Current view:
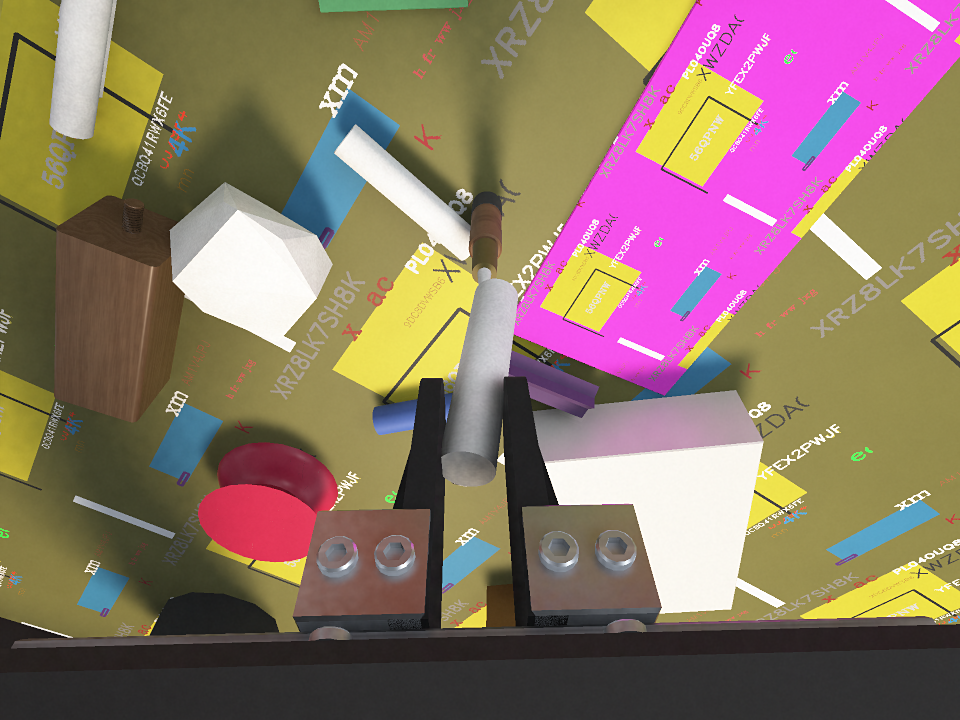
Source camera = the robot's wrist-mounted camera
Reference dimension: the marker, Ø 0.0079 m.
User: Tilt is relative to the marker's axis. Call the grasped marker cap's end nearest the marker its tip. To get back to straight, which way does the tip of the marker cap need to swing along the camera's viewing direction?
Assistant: Away from the camera

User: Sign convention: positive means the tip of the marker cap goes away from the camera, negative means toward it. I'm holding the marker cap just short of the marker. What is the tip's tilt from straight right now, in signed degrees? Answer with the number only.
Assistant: -8

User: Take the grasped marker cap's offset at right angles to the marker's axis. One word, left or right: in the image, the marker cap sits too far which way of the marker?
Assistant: right

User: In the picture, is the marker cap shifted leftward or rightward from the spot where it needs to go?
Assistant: It's shifted rightward.

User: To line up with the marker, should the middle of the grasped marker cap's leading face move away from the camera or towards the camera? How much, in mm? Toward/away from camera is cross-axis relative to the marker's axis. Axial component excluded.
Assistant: 0.1 mm away

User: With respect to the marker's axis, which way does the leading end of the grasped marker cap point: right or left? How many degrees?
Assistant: 6° right

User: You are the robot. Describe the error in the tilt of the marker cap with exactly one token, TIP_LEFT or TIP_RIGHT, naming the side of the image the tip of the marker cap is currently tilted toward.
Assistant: TIP_RIGHT
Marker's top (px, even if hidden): (483, 292)
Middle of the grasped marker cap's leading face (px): (496, 295)
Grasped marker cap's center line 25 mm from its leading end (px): (485, 361)
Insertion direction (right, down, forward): [0.02, -0.59, 0.81]
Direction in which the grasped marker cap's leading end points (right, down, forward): [0.13, -0.69, 0.71]
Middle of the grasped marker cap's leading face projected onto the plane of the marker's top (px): (496, 292)
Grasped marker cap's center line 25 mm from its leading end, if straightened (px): (496, 350)
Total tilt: 10°
